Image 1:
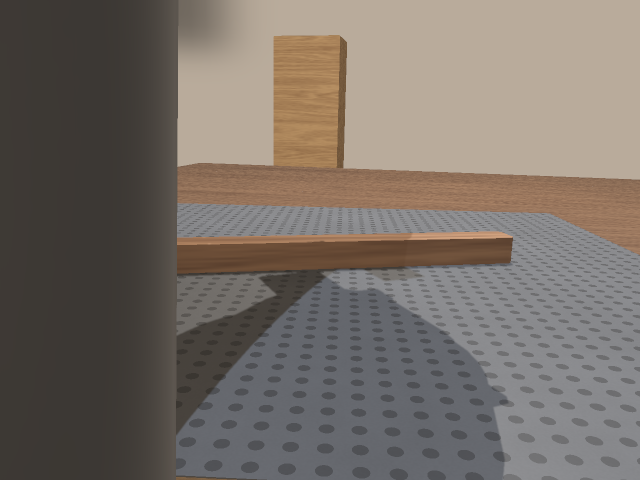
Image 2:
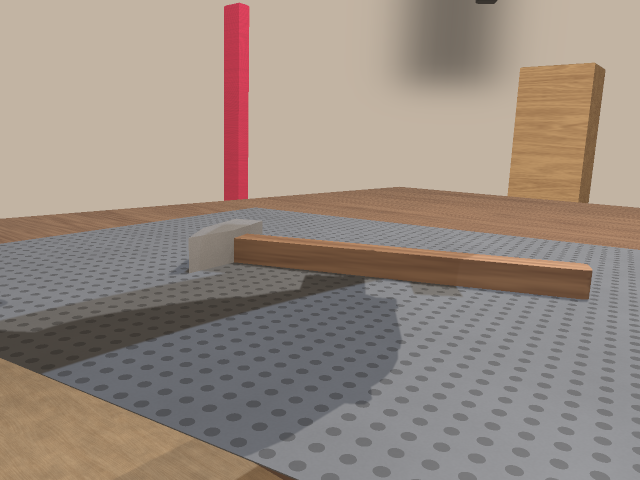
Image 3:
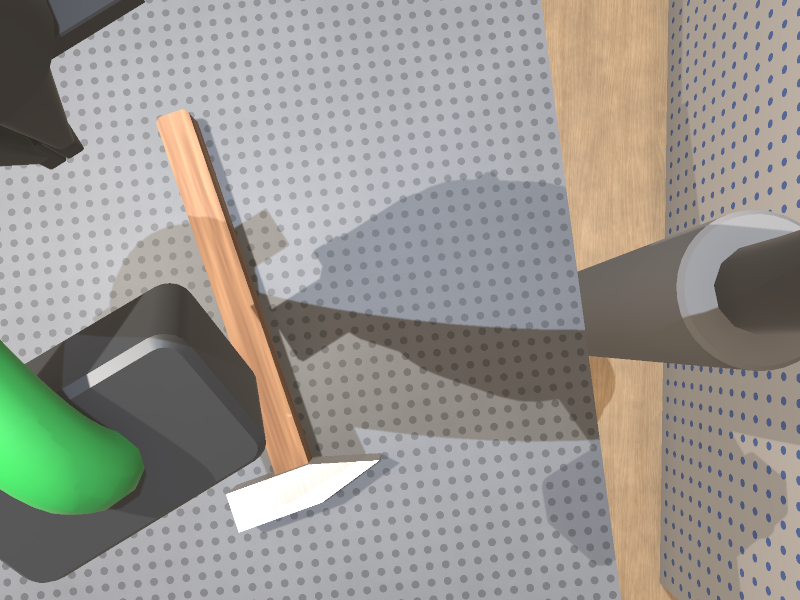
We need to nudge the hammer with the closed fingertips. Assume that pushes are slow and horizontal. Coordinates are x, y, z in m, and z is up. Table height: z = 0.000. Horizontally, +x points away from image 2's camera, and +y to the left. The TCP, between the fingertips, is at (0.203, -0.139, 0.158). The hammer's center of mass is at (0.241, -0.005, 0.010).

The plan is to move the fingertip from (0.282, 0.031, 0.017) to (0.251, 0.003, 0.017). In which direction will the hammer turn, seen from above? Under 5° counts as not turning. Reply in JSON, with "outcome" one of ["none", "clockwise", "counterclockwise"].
{"outcome": "none"}
